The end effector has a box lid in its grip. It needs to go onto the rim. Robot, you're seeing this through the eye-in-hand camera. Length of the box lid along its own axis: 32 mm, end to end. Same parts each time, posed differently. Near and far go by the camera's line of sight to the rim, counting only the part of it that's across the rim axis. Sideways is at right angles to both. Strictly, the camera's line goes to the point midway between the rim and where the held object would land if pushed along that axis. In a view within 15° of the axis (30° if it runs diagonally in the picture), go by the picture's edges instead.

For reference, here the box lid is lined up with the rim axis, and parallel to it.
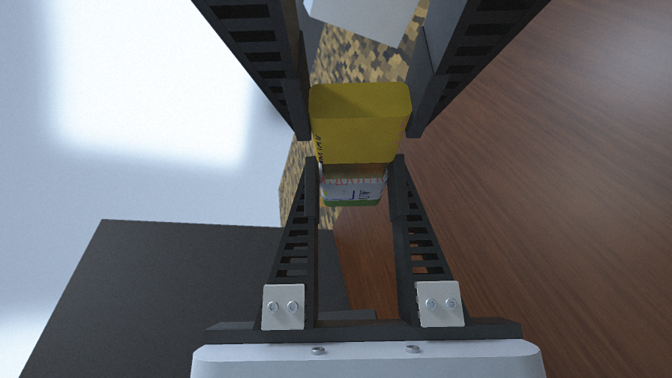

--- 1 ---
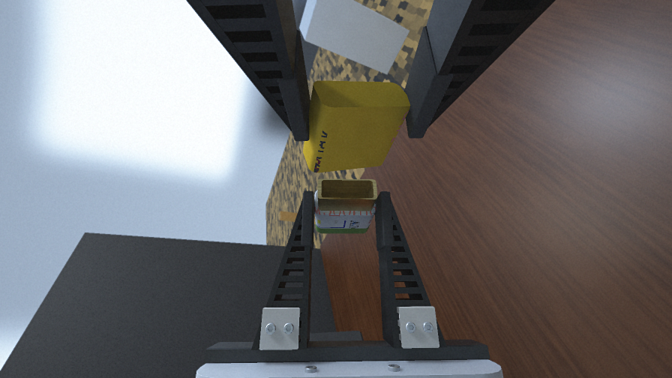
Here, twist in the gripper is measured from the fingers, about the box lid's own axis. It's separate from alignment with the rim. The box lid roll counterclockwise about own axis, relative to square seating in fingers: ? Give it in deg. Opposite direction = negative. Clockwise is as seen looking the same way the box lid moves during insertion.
+18
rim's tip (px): (347, 188)
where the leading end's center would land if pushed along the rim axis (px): (340, 185)
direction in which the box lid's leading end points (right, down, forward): [-0.21, 0.62, 0.76]

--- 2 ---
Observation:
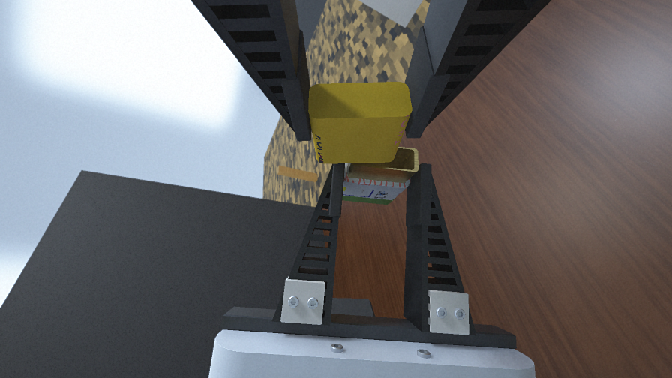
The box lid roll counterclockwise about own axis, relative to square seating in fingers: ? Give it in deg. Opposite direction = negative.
0
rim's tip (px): (385, 156)
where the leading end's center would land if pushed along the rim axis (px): (354, 150)
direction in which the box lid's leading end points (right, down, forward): [0.02, 0.40, 0.92]

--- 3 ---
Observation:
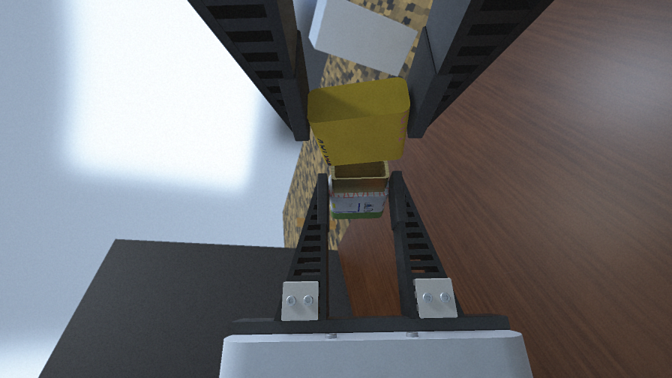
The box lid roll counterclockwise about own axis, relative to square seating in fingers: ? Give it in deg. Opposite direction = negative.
0
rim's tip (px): (359, 169)
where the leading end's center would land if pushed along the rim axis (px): (359, 177)
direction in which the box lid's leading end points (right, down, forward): [0.16, 0.39, 0.91]

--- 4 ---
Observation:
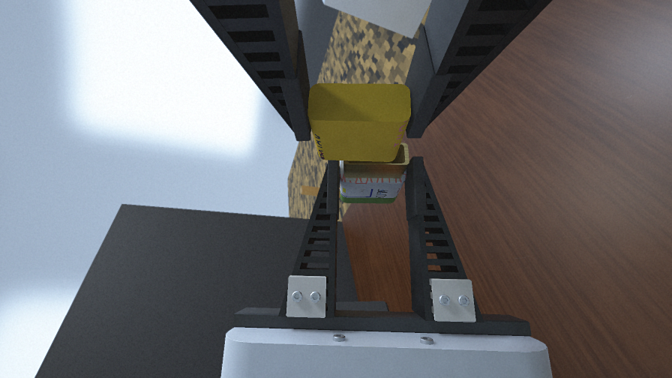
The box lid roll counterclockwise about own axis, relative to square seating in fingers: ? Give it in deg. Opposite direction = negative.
-5
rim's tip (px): (375, 153)
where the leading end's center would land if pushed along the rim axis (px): (356, 154)
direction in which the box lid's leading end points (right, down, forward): [0.06, 0.33, 0.94]

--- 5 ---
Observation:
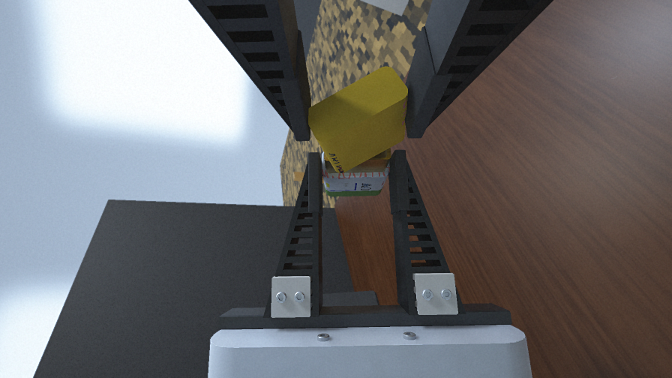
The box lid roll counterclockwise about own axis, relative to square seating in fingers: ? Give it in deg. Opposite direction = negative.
+25
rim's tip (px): (357, 148)
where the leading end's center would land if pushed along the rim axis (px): (363, 148)
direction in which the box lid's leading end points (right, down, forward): [0.21, 0.29, 0.93]
